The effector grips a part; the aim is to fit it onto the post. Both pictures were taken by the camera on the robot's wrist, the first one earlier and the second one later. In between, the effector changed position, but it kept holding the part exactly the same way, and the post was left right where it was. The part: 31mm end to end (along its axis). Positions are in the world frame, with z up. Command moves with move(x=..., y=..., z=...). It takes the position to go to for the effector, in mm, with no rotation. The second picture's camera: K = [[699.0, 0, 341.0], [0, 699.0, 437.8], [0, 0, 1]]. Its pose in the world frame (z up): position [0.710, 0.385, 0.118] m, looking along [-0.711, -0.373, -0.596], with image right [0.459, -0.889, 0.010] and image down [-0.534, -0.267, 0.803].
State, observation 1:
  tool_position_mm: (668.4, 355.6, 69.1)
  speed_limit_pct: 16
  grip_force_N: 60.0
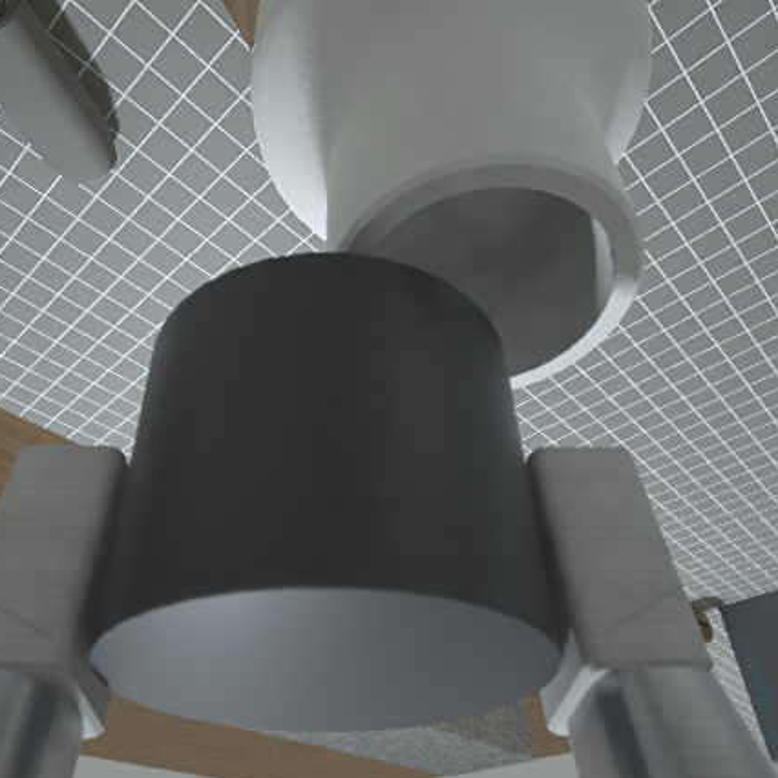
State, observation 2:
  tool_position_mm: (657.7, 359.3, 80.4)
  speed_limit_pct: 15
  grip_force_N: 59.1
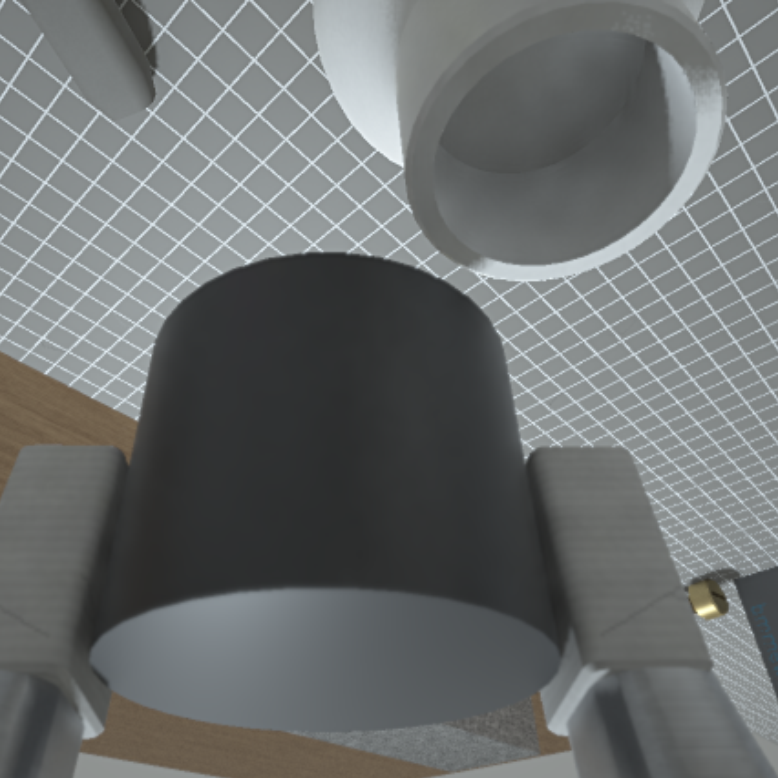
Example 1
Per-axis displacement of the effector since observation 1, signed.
(-10.7, 3.7, 11.3)

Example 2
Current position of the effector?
(657.7, 359.3, 80.4)
